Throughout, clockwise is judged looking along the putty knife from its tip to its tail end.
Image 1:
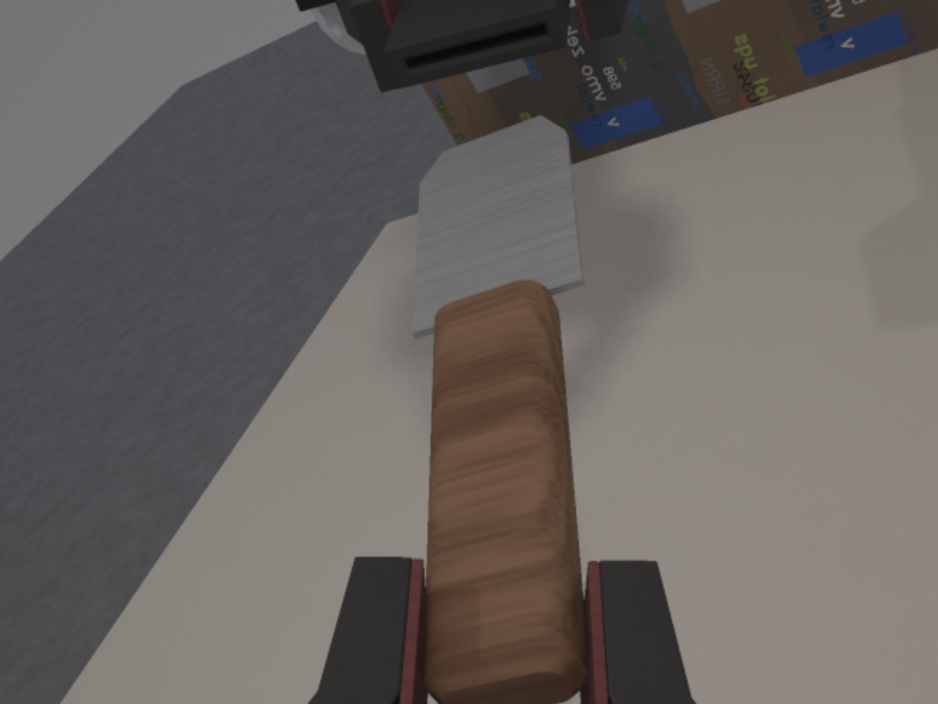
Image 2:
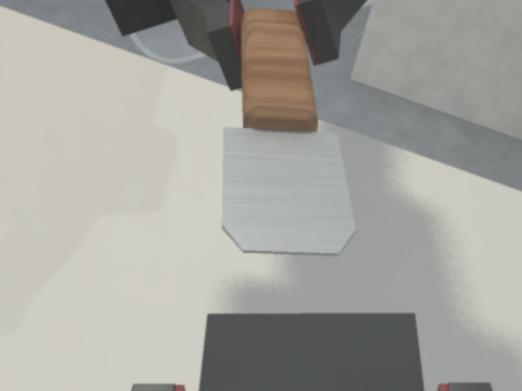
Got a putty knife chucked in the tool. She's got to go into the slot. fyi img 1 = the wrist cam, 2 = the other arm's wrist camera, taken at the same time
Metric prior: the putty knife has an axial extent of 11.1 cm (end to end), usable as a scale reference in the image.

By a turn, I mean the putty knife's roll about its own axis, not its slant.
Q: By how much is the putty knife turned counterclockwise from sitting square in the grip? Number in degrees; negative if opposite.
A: -22
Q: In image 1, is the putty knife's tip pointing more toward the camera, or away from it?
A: Away
